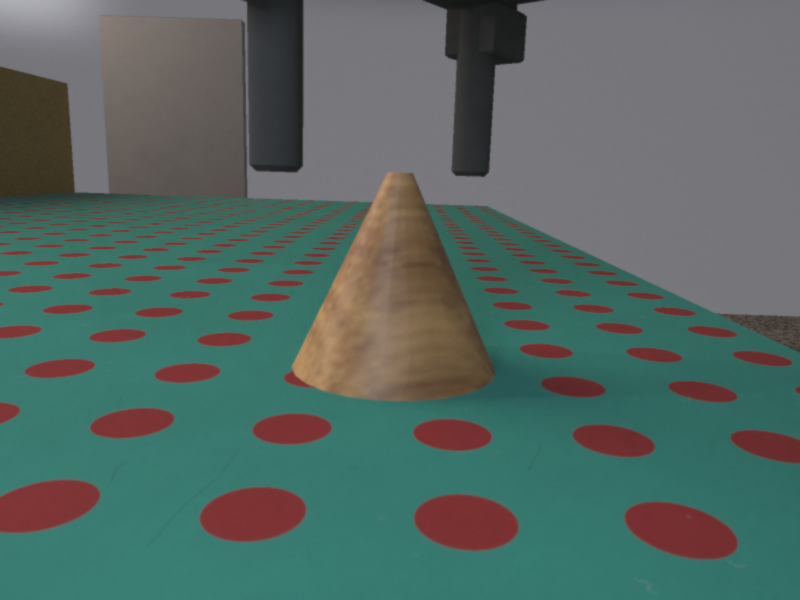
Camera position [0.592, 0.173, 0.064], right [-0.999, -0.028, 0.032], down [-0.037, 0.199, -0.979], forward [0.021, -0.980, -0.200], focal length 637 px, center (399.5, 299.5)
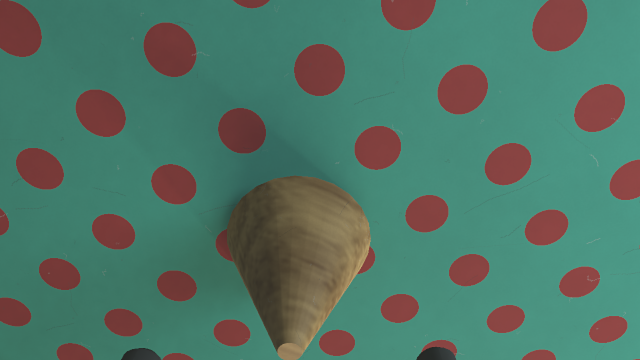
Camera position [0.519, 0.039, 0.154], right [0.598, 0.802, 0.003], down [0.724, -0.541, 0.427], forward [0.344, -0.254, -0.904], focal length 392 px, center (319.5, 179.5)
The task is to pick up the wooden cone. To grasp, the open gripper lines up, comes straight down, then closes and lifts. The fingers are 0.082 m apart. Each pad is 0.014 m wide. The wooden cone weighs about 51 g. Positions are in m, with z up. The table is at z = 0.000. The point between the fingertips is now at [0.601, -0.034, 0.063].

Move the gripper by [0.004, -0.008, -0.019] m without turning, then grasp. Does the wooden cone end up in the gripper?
No.
